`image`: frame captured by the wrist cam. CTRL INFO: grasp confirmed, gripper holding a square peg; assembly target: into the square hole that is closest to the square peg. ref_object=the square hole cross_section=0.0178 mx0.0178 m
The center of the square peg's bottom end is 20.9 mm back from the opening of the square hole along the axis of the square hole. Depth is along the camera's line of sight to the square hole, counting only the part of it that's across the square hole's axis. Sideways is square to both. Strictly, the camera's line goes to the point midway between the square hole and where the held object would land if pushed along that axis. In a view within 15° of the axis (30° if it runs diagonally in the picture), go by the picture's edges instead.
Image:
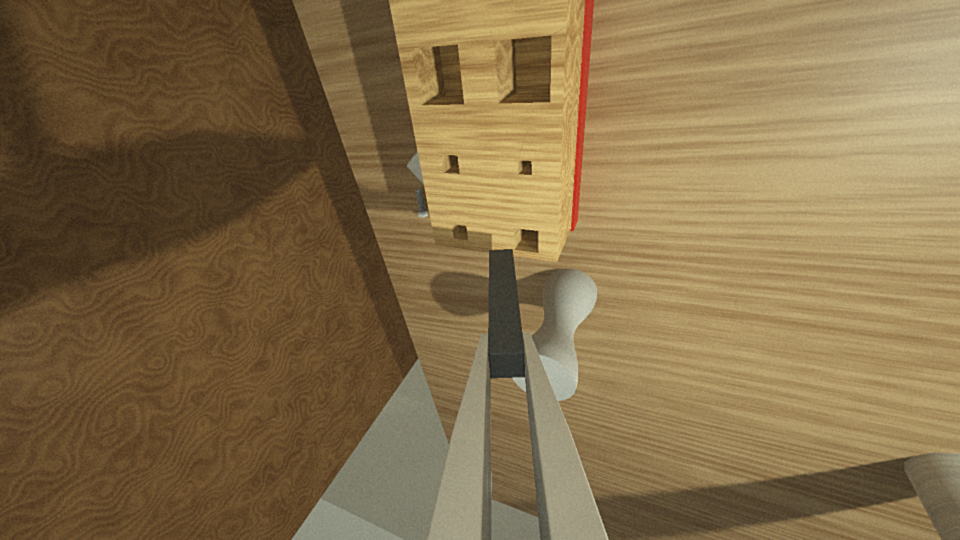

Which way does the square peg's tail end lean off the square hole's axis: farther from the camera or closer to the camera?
closer
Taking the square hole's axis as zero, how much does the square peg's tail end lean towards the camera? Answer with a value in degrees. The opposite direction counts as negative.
14
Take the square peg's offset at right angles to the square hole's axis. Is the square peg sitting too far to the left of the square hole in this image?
Yes
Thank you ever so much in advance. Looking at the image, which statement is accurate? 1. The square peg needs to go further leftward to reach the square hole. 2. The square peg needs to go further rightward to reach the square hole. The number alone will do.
2
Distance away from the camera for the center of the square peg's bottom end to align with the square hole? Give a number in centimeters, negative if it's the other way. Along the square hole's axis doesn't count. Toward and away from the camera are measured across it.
-0.91
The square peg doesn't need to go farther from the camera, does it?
No, it doesn't.
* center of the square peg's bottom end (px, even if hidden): (501, 259)
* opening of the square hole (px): (526, 240)
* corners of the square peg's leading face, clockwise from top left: (490, 250), (511, 249), (512, 267), (491, 268)
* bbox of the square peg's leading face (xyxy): [490, 249, 512, 268]
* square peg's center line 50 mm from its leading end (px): (503, 302)
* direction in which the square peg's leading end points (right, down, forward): [0.02, -0.51, 0.86]
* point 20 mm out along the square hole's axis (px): (517, 255)
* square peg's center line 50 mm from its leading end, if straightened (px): (471, 305)
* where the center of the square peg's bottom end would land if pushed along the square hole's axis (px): (511, 243)
